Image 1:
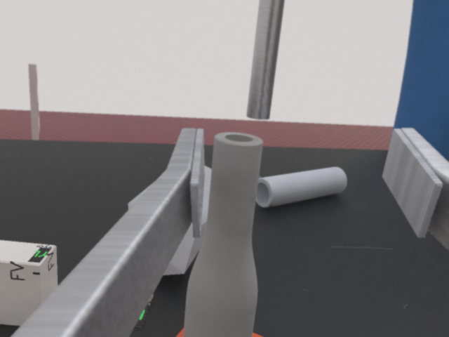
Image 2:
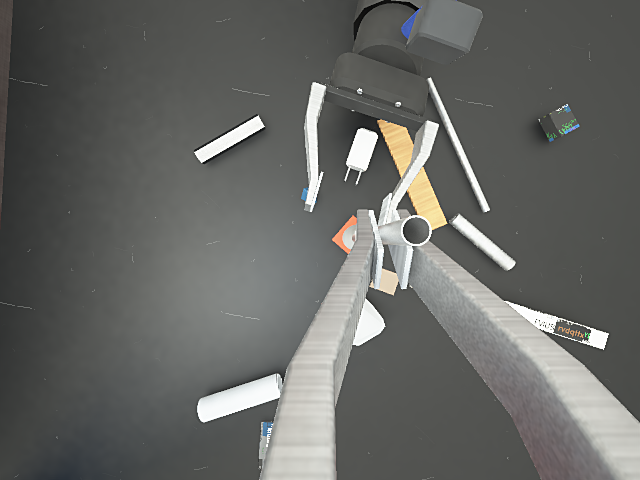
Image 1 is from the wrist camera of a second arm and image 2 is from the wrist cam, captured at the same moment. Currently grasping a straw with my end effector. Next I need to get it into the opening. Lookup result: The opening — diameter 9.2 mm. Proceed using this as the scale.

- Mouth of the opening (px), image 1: [238, 138]
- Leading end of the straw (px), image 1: [257, 117]
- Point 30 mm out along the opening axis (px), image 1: [249, 40]
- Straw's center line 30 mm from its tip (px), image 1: [269, 19]
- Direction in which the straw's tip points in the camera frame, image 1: [-0.09, 0.95, 0.31]
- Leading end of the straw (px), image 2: [356, 238]
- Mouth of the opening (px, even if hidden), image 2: [363, 236]
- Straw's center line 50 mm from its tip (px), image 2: [364, 237]
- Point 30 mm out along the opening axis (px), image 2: [368, 236]
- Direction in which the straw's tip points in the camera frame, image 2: [0.00, 0.01, 1.00]
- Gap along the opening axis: 6.8 mm
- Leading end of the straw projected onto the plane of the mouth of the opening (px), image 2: [356, 238]
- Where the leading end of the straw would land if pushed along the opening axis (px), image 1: [255, 137]

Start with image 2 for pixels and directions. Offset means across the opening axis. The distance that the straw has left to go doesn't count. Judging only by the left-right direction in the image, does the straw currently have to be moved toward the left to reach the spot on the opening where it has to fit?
No

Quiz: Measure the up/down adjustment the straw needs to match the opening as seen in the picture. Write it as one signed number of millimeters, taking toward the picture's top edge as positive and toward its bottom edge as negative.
+1.2 mm

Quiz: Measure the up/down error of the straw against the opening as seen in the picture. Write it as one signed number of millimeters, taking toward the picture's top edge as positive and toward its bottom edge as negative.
-1.2 mm
